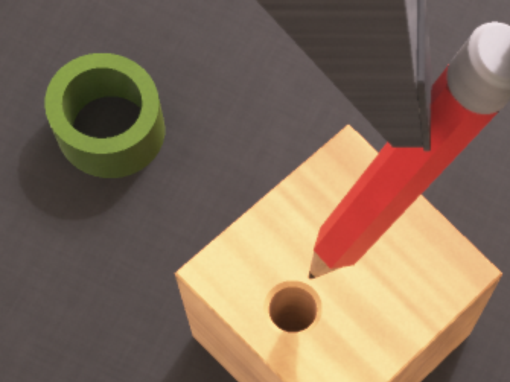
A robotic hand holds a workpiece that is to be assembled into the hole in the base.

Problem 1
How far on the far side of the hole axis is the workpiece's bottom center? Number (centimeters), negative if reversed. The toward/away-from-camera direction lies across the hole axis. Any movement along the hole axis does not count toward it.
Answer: 0.5
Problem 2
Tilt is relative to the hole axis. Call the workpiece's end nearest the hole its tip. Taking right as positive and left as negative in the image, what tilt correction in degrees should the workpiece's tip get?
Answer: 14°
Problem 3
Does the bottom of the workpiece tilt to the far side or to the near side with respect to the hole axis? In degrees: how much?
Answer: near side, 1°
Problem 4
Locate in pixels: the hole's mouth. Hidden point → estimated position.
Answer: x=292, y=308
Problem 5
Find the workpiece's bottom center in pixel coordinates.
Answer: x=310, y=277
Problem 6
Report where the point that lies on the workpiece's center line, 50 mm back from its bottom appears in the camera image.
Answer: x=387, y=187
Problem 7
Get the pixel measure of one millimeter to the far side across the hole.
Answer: 4.6
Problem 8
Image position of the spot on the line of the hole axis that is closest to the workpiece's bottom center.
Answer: x=293, y=300
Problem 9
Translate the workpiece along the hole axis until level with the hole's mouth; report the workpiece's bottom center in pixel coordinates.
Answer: x=310, y=285
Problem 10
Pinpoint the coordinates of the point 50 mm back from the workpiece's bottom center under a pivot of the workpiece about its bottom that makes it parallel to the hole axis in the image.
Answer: x=315, y=183
